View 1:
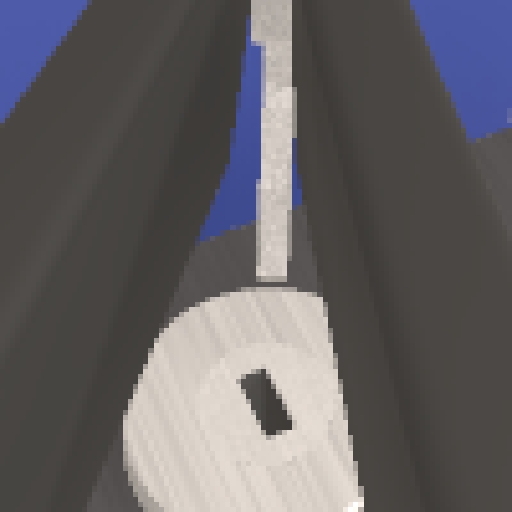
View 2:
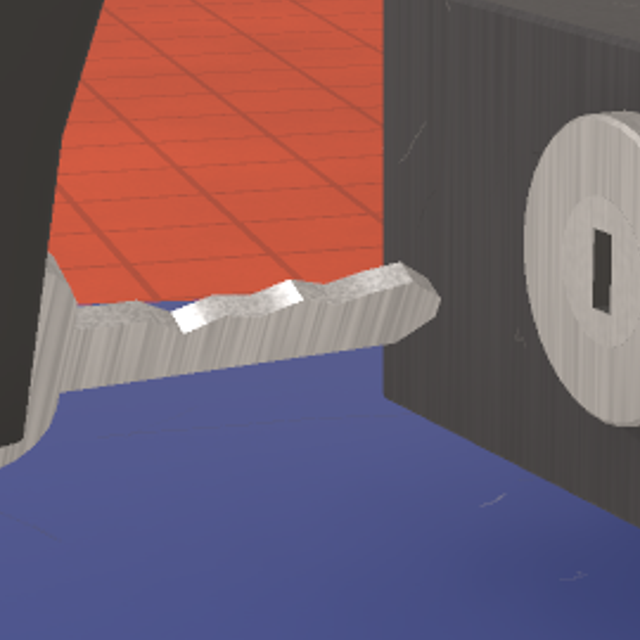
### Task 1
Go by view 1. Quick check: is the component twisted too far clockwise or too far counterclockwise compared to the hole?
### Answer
clockwise
